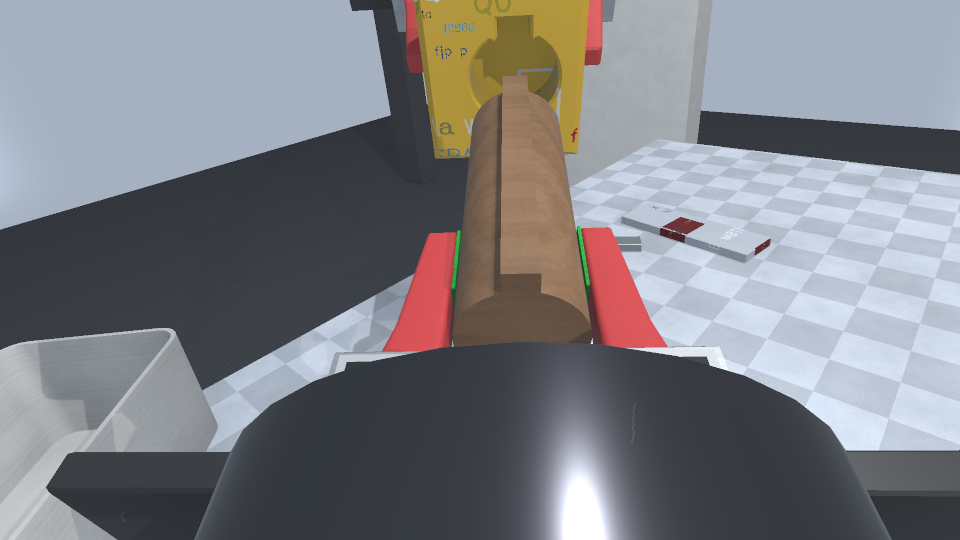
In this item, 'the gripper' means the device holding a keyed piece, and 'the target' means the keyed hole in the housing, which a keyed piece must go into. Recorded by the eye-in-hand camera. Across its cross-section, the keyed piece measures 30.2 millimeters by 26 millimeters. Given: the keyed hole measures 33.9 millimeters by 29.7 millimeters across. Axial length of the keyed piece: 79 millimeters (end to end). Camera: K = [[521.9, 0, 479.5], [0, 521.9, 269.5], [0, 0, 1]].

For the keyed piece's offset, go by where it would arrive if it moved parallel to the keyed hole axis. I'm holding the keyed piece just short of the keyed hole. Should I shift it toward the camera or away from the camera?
I should shift it toward the camera.

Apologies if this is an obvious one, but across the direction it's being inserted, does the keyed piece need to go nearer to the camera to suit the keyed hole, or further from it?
nearer
